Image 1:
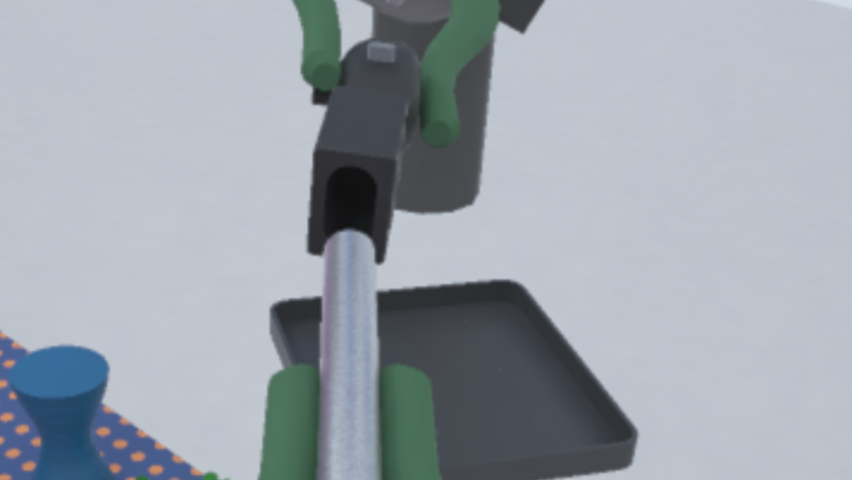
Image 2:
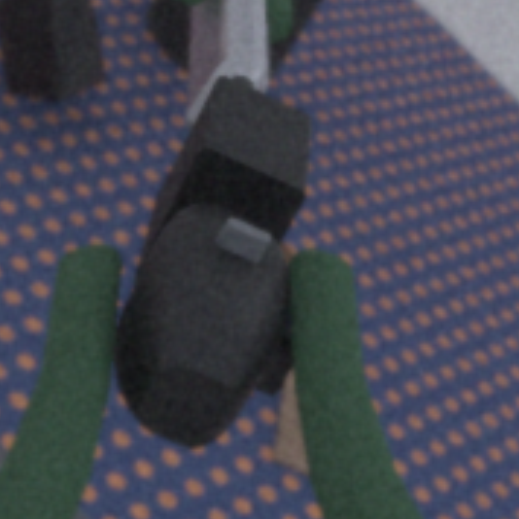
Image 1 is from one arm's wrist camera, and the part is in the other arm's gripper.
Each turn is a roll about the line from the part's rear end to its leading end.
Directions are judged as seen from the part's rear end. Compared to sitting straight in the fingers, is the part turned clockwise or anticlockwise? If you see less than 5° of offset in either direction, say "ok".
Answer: Clockwise
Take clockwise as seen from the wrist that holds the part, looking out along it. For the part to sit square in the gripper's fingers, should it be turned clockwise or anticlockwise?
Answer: Anticlockwise
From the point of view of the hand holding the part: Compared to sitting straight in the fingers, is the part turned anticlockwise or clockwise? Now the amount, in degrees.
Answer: 23° clockwise
